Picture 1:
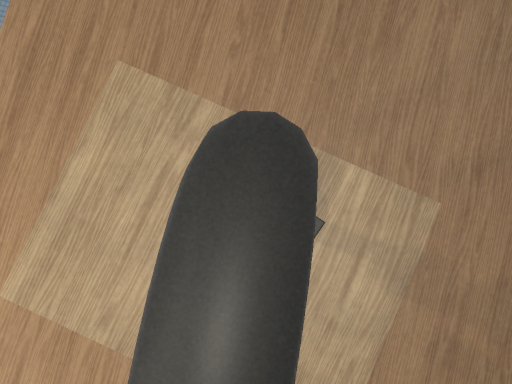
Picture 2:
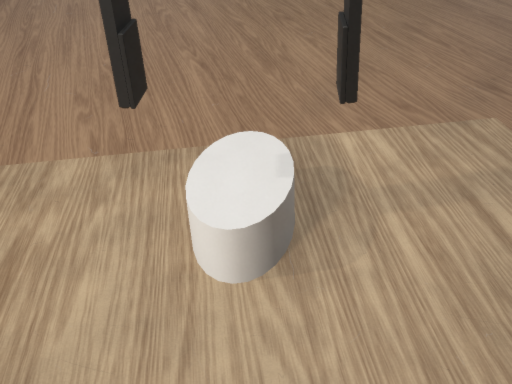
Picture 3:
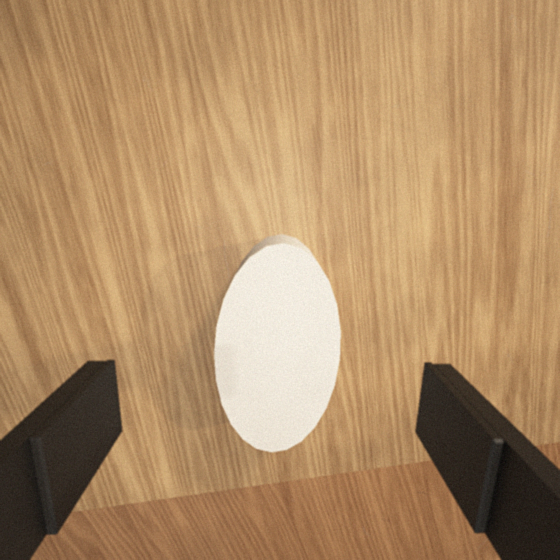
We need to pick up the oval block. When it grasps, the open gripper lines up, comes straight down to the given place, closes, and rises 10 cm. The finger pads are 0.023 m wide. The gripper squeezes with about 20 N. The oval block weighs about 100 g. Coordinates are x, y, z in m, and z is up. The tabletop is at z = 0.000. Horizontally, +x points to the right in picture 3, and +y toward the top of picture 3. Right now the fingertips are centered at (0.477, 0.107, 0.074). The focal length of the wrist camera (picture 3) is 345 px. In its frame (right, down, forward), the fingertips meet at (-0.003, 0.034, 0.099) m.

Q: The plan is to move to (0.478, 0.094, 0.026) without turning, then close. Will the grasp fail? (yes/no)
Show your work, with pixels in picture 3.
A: Open fingertips: (173, 357) and (372, 359)
Their height above the table: 0.026 m
Way in: clear.
The fingers overlap it by 0.004 m from their tips.
Width at the pads: 0.052 m
Once gripped, the pads press on it head-on.
Weight: about 100 g
Center of mass: (276, 341), 0.003 m horizontally from the middle of where it's gripped
The pads can hold that.
Answer: no
